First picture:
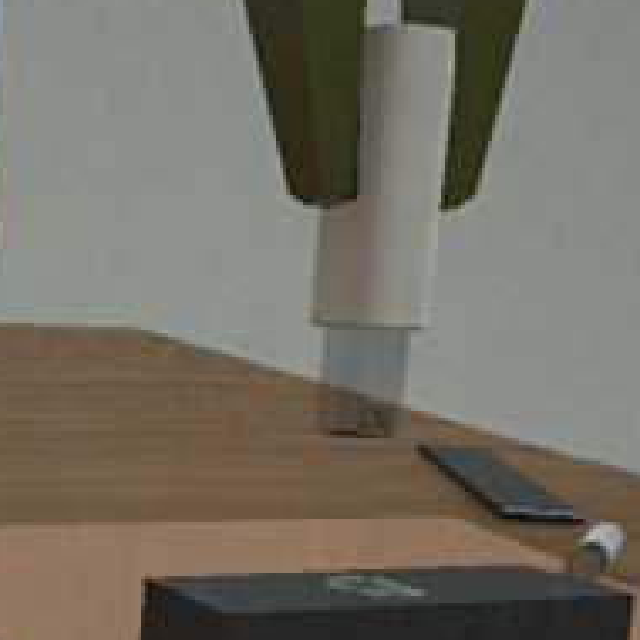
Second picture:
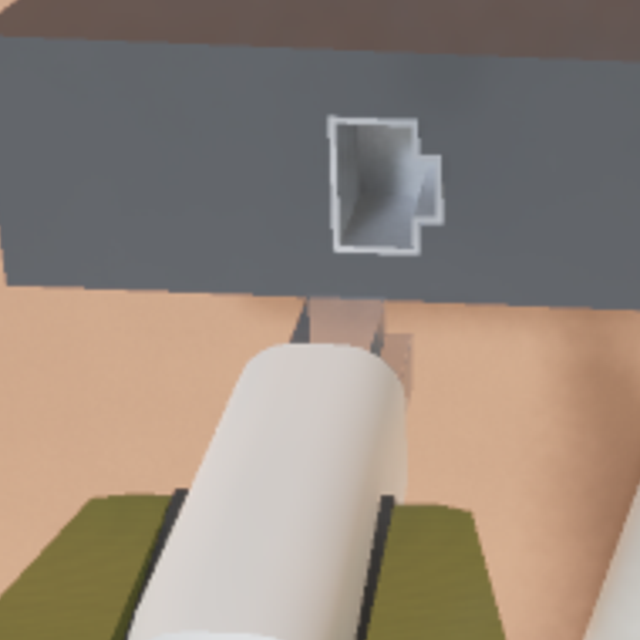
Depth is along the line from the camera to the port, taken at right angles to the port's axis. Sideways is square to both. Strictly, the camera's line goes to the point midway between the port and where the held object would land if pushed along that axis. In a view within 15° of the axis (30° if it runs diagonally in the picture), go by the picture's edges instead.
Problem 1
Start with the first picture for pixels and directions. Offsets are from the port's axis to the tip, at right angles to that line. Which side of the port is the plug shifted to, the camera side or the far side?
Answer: The far side, 6.5 mm.

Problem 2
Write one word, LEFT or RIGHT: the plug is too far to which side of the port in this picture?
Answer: LEFT
